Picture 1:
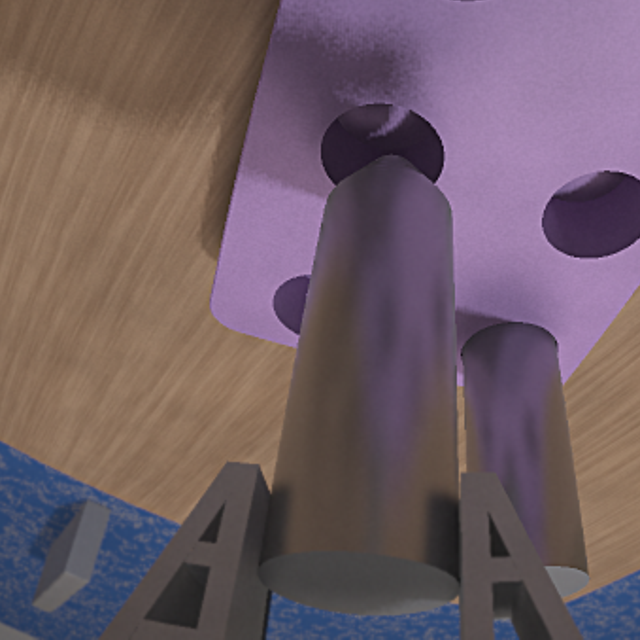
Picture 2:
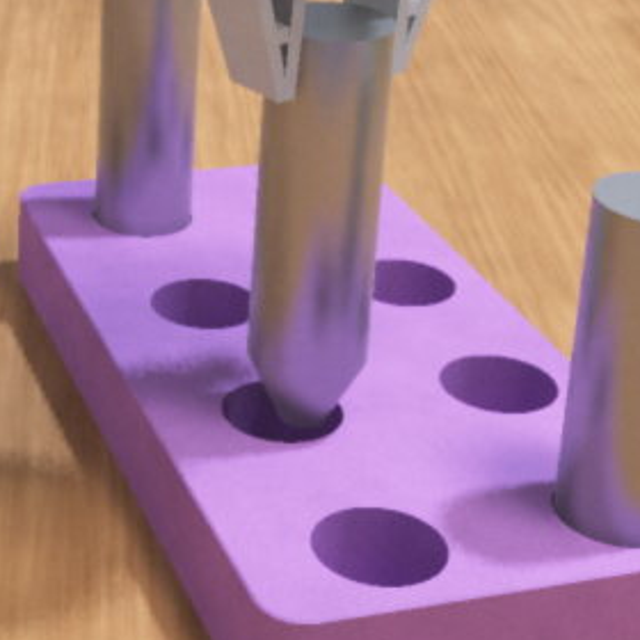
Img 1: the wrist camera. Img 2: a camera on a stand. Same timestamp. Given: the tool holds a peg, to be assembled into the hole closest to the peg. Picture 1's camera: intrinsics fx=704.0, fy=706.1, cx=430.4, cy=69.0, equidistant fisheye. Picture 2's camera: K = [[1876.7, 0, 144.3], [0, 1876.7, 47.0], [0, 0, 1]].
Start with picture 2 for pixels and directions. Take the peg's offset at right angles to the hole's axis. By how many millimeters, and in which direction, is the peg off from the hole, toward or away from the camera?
2 mm toward the camera
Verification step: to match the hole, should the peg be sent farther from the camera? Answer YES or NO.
YES
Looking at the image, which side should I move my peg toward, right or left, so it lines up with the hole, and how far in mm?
Left, 4 mm
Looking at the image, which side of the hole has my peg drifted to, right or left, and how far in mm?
Right, 4 mm
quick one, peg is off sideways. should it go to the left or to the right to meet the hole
to the left
